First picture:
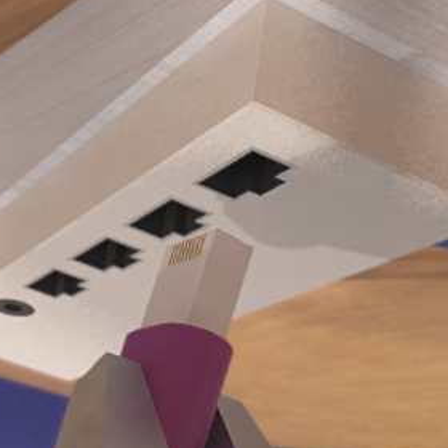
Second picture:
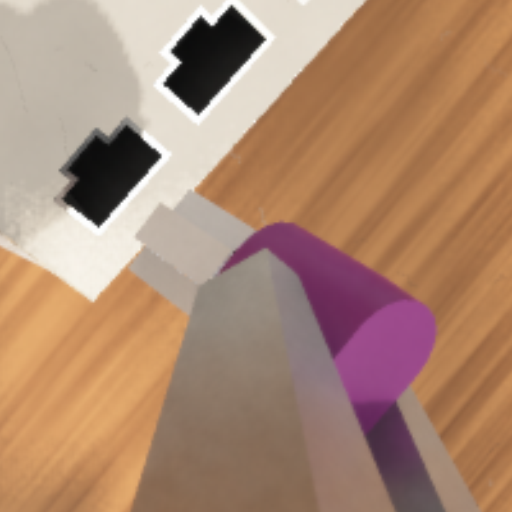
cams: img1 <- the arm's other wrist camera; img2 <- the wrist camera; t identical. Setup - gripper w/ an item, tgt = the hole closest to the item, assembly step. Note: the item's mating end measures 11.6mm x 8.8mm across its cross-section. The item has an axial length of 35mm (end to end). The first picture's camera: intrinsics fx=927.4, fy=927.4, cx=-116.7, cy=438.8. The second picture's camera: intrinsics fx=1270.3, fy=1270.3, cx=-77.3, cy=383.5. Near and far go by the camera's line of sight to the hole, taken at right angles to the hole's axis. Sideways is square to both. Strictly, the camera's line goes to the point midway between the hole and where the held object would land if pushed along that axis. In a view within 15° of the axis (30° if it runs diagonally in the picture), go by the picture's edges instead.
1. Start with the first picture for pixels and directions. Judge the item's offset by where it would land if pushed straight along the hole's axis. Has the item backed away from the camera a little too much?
No
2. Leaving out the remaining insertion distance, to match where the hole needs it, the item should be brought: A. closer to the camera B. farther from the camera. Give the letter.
B
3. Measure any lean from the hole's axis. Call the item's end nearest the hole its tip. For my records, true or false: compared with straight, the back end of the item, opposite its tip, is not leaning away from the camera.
False
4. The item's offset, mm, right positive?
-3.3 mm
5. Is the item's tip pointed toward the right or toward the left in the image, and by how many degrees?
Toward the right, 8.8°
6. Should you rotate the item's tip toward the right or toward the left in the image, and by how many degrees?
Toward the left, 8.8°
